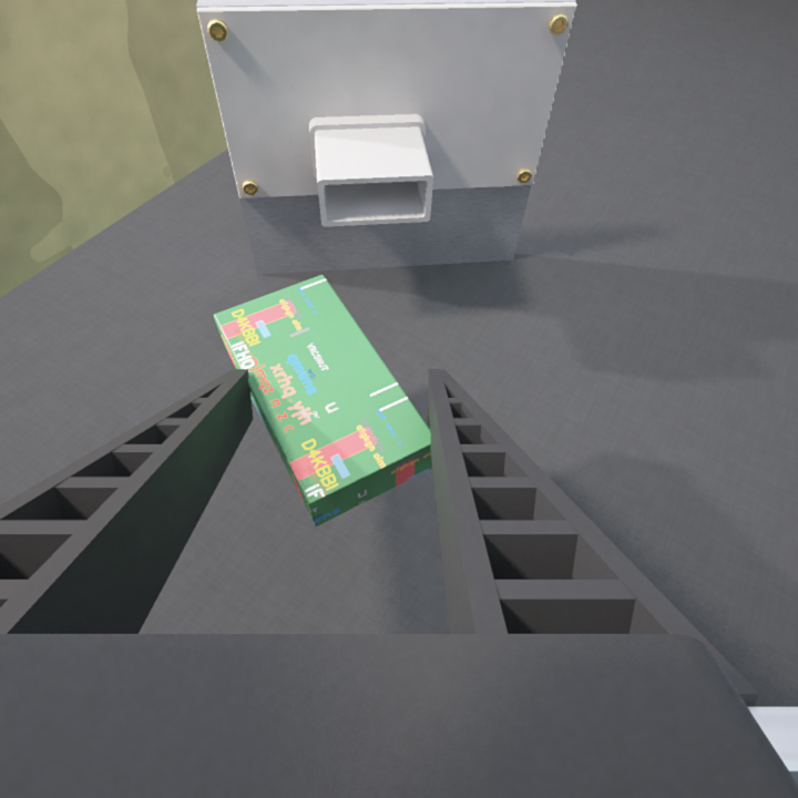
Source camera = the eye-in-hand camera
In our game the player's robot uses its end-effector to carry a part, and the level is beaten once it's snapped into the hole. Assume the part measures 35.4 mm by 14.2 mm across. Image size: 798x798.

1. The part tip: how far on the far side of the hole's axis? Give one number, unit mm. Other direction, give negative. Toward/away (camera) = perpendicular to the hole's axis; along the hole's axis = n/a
5.4
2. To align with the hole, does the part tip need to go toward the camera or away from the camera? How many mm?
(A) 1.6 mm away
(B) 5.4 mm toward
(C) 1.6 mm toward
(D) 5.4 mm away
B
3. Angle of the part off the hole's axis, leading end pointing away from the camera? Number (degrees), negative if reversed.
-1
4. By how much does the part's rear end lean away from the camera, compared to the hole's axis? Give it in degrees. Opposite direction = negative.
1
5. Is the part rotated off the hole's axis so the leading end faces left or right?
left
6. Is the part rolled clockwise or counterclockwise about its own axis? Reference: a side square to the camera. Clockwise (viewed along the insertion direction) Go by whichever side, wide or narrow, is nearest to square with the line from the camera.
clockwise
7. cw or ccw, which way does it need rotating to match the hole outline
cw
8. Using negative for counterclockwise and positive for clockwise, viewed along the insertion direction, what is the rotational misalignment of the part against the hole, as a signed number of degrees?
-2°
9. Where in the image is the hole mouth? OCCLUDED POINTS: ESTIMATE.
(376, 201)
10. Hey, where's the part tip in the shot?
(273, 309)
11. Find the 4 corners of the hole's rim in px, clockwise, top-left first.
(323, 184), (427, 180), (424, 217), (326, 222)
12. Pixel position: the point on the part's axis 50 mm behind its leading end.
(344, 429)
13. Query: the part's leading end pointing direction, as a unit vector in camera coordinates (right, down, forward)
[-0.49, -0.72, 0.49]
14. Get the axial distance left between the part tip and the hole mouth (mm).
46.6 mm
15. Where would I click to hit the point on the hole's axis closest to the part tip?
(390, 291)
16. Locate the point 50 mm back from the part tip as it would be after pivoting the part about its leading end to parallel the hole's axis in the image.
(271, 446)
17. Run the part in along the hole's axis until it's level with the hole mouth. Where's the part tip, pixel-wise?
(275, 218)
